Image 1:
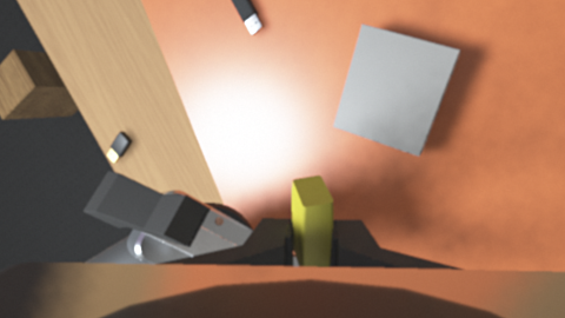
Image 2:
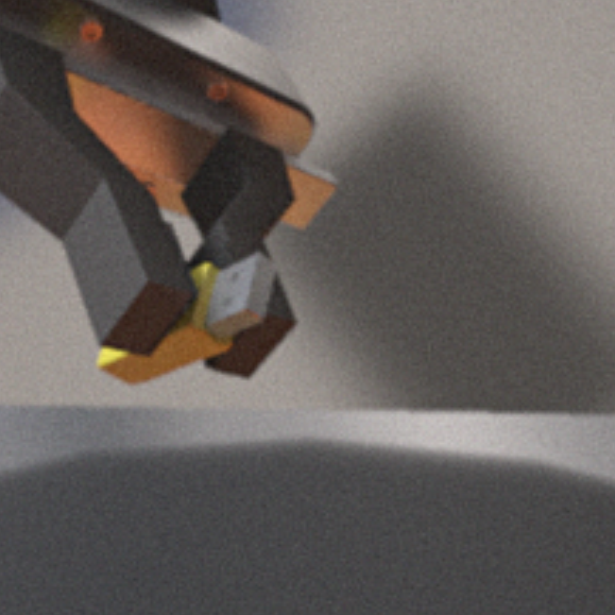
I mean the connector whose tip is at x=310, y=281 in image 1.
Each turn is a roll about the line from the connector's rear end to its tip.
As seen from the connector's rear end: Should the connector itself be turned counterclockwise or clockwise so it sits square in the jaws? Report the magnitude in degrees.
clockwise, 17 degrees
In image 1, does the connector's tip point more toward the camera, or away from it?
away
